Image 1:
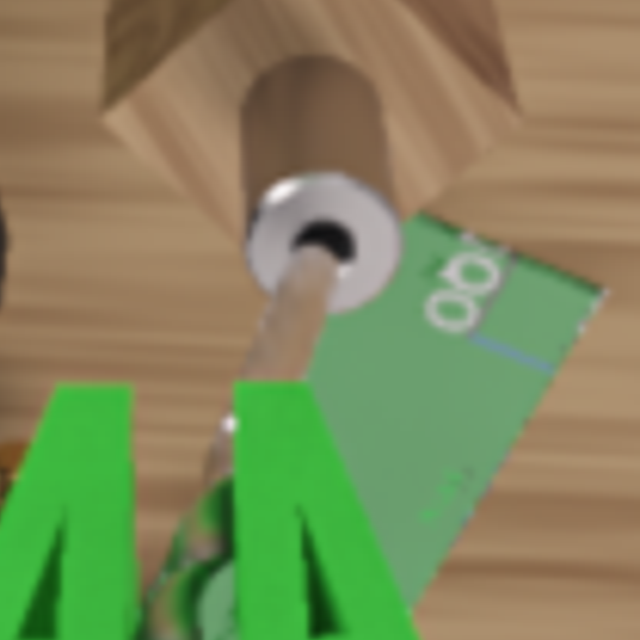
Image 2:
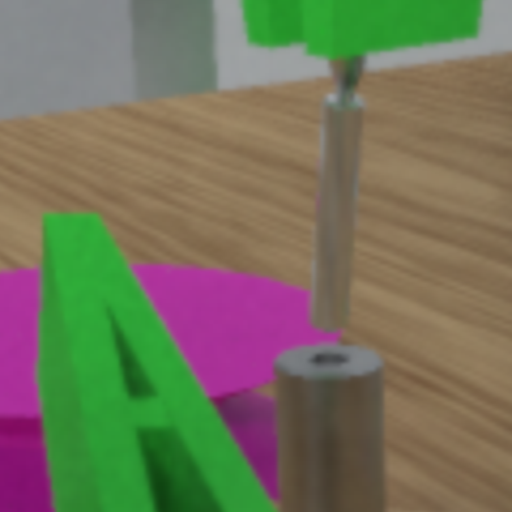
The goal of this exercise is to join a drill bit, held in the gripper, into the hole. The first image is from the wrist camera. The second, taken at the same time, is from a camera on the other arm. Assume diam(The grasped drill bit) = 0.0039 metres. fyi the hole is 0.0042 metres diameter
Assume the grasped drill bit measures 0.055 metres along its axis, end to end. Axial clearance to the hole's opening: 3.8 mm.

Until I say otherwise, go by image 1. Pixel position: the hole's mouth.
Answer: (323, 248)
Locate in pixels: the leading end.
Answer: (313, 270)
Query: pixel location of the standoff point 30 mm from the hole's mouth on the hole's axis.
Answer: (346, 485)
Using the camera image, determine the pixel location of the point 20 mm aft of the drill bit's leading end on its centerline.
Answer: (257, 413)
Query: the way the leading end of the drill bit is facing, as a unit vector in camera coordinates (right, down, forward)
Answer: [0.21, -0.49, 0.85]
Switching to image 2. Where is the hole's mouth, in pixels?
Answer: (327, 358)
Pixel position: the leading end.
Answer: (328, 325)
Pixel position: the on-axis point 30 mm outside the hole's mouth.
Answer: (319, 66)
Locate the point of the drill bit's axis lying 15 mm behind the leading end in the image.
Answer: (337, 189)
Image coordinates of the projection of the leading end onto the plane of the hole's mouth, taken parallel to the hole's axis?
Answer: (329, 360)
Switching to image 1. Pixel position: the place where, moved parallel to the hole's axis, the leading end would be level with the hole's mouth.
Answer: (311, 244)
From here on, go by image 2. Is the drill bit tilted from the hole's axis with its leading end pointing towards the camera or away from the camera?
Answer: away
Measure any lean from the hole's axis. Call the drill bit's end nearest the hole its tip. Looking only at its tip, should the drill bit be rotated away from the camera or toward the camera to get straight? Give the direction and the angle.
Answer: Toward the camera, 11.3°
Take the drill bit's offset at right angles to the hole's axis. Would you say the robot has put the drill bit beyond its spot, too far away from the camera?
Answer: No
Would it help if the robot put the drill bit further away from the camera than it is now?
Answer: Yes
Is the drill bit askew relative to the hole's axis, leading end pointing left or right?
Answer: left
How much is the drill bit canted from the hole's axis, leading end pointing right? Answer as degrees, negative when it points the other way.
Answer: -4.8
